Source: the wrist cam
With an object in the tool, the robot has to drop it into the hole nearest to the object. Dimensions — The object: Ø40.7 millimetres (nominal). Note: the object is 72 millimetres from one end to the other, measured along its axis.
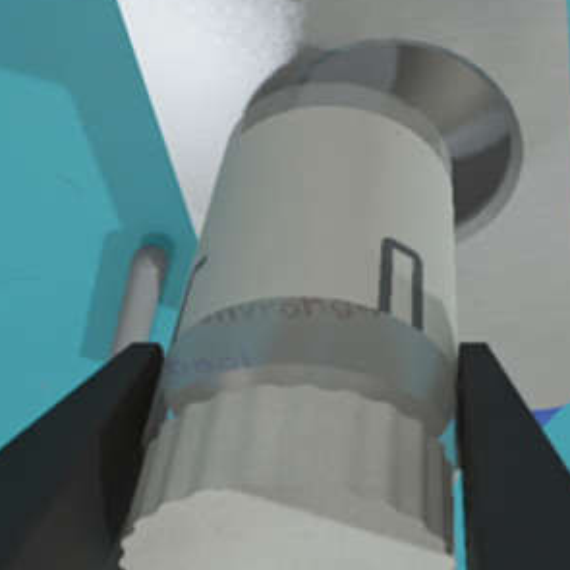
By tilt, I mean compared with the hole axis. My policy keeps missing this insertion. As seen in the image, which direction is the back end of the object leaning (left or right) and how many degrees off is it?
Right, 2 degrees
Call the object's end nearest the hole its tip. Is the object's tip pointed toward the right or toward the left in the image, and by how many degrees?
Toward the left, 2°
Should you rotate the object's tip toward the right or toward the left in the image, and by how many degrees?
Toward the right, 2°
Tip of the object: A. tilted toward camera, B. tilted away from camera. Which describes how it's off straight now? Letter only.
A
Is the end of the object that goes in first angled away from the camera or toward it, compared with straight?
toward
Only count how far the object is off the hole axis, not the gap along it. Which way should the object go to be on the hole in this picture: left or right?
right
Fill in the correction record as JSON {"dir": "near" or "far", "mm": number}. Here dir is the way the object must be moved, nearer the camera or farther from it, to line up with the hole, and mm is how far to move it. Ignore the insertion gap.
{"dir": "near", "mm": 2}
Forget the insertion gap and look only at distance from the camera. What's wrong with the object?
Too far from the camera.
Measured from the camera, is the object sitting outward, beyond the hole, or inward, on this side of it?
Outward
